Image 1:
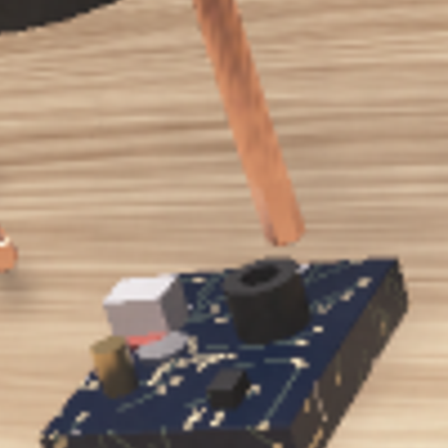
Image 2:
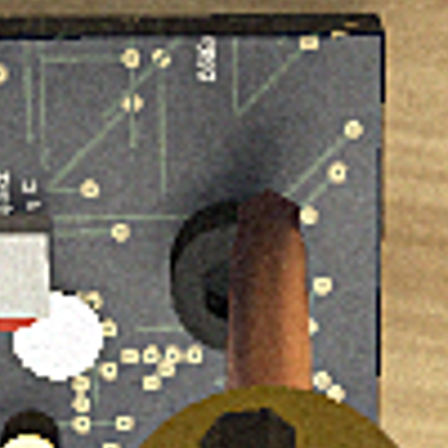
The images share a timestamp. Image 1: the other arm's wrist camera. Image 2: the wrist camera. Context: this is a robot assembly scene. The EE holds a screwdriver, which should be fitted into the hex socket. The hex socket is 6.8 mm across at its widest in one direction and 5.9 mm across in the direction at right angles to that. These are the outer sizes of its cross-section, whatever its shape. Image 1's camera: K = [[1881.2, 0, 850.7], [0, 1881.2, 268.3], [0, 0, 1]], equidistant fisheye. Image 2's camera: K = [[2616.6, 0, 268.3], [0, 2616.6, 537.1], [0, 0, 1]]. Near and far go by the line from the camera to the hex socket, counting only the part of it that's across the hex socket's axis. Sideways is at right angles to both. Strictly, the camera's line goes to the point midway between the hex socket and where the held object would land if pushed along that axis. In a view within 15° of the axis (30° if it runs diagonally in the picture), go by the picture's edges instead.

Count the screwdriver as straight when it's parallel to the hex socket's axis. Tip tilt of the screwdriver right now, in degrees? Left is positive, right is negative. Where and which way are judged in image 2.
-2.5°

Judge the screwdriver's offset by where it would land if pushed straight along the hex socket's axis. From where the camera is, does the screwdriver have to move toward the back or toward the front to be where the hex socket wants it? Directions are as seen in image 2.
back

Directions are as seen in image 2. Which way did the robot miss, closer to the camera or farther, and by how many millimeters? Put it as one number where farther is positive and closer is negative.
-6.2 mm

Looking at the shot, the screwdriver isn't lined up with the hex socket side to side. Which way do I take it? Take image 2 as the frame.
Left
